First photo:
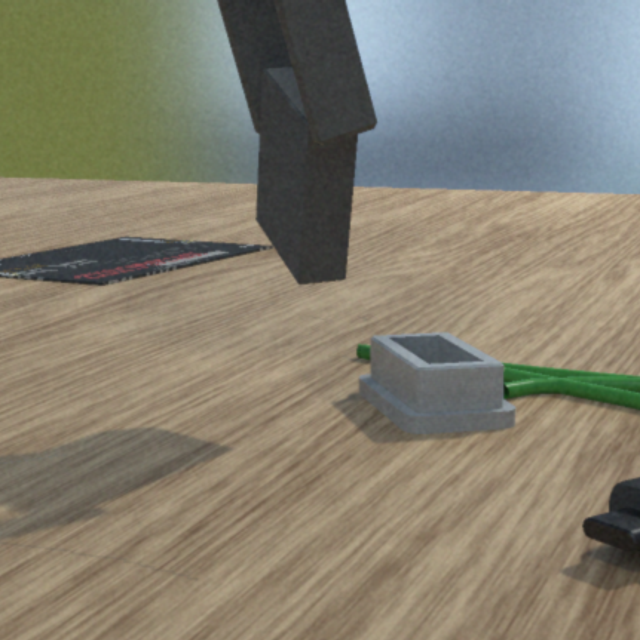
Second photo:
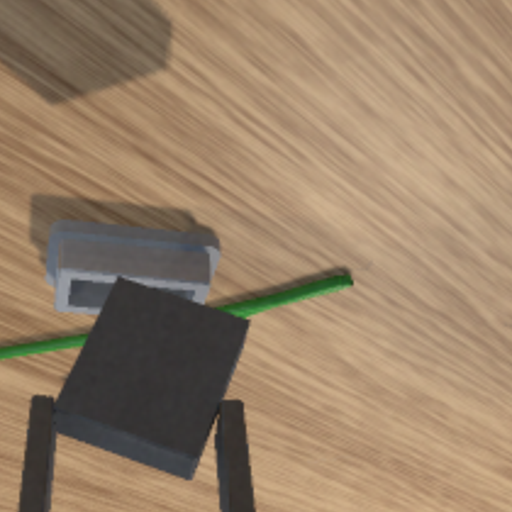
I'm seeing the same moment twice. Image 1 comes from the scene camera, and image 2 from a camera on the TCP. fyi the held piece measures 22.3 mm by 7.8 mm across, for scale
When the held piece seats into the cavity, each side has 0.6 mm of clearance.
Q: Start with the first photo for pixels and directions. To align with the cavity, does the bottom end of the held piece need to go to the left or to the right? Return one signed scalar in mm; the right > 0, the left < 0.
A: 21.8
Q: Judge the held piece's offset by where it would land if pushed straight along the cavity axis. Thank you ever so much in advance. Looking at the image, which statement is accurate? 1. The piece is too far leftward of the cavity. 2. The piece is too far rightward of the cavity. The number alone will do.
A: 1
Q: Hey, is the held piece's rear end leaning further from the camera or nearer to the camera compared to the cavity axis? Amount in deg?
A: 20° nearer
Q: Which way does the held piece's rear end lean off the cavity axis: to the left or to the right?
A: Right
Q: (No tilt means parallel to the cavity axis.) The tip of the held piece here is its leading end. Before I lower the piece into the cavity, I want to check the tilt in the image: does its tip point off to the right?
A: No
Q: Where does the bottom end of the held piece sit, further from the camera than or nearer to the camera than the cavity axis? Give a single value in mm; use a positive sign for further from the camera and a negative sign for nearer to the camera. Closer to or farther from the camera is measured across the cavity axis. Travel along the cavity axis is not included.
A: 0.1
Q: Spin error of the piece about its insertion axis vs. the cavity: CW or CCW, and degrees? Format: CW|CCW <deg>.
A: CCW 7
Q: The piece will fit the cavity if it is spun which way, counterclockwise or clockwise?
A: clockwise
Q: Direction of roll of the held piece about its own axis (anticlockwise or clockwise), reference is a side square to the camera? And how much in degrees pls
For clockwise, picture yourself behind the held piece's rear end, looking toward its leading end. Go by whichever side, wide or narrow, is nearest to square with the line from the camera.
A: 20° anticlockwise
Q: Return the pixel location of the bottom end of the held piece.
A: x=299, y=250
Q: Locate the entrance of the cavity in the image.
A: x=434, y=348
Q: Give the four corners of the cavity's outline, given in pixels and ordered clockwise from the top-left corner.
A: x=387, y=337, x=438, y=335, x=484, y=361, x=428, y=364
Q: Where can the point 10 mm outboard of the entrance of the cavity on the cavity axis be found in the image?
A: x=434, y=287
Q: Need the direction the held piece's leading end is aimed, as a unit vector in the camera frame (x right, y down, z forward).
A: [-0.08, 0.82, 0.57]
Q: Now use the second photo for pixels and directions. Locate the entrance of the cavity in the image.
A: x=130, y=298
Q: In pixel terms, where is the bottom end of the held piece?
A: x=182, y=311
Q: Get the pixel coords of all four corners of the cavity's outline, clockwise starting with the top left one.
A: x=71, y=278, x=195, y=290, x=186, y=316, x=67, y=305
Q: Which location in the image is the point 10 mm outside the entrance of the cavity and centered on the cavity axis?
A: x=129, y=343
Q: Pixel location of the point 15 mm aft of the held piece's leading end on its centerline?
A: x=149, y=384
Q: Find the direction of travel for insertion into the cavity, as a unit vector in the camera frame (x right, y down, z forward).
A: [0.01, -0.90, 0.45]
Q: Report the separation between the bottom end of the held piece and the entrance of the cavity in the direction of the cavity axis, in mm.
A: 16.0
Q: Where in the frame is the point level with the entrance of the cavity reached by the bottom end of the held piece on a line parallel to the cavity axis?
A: x=181, y=232
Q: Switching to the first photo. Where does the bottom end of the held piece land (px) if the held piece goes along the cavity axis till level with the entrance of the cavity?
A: x=300, y=348
